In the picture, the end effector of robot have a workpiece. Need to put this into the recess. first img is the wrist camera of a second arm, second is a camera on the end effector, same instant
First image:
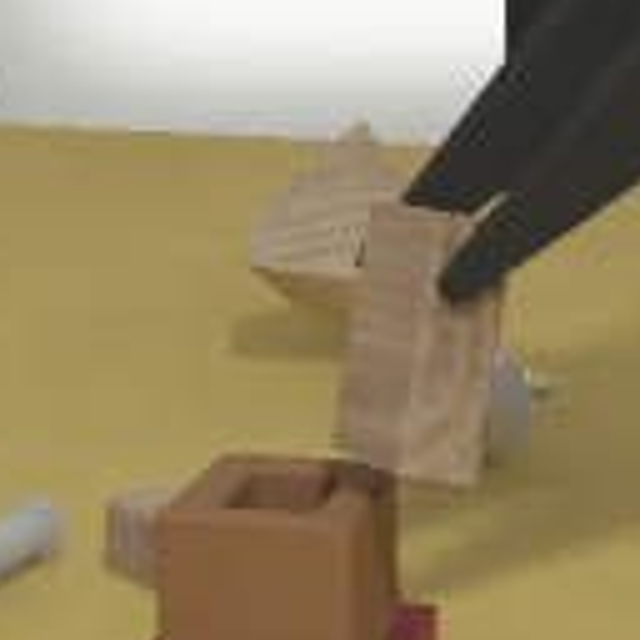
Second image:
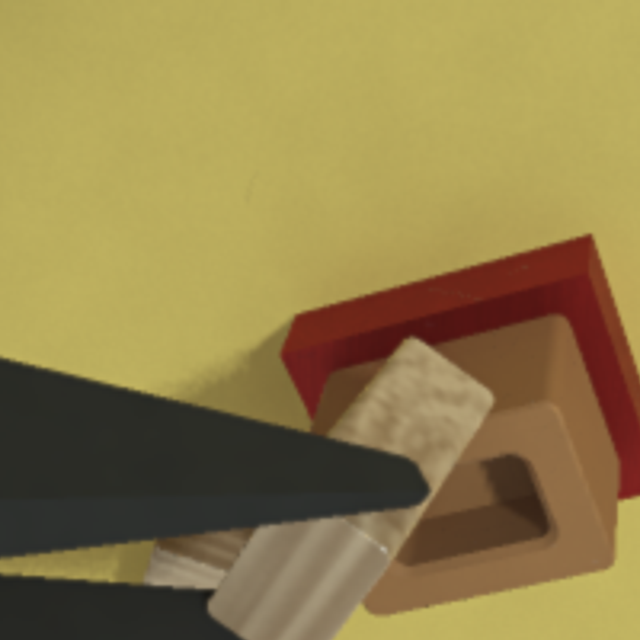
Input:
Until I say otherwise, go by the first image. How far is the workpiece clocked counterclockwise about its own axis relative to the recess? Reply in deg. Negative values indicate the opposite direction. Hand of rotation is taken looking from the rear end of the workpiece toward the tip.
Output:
39.7
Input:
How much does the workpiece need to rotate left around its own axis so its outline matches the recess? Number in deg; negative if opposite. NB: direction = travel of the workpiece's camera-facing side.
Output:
39.7
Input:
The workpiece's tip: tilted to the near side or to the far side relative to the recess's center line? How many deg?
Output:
Near side, 7.5 deg
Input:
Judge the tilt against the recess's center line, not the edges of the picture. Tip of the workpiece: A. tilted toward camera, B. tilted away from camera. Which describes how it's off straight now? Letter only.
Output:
A
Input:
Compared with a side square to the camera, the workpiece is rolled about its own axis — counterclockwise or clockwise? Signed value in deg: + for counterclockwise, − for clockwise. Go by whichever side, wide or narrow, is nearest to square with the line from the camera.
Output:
30.4
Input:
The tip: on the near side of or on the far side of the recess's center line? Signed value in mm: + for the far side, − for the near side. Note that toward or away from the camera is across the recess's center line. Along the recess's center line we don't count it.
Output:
-4.1
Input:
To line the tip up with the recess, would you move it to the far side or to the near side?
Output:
Far side
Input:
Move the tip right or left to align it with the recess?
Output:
Left
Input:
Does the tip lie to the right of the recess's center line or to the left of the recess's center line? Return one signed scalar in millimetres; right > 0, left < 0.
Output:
14.3
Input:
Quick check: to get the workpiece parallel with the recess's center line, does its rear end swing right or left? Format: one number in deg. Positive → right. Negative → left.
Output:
-10.0
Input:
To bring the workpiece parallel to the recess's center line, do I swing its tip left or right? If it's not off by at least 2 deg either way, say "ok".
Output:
Right
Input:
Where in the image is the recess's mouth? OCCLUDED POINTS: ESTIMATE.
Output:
(281, 487)
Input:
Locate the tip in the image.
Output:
(401, 466)
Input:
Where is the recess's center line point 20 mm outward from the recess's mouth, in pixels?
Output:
(281, 319)
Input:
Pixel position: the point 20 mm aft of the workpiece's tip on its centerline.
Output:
(429, 295)
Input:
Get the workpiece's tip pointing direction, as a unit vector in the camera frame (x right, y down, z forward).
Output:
[-0.18, 0.97, -0.13]
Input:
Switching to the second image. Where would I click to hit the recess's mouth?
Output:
(457, 517)
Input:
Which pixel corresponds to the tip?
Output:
(411, 425)
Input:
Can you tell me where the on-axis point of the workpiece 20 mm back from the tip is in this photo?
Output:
(338, 525)
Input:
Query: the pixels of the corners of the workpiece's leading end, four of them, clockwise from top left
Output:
(409, 332), (499, 397), (413, 512), (329, 452)
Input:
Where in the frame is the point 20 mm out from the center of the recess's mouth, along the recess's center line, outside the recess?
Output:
(434, 638)
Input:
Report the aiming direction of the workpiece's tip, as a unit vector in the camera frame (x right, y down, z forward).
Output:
[0.29, -0.50, 0.81]
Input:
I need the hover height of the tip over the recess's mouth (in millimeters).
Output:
3.7 mm
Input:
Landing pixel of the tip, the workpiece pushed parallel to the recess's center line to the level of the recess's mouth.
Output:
(416, 406)
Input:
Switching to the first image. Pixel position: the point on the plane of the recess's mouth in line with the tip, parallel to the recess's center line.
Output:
(401, 497)
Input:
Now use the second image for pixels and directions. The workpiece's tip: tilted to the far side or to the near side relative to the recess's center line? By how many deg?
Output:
Far side, 2.3 deg
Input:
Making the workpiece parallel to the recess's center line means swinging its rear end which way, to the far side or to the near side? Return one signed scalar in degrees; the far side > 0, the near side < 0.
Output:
2.3
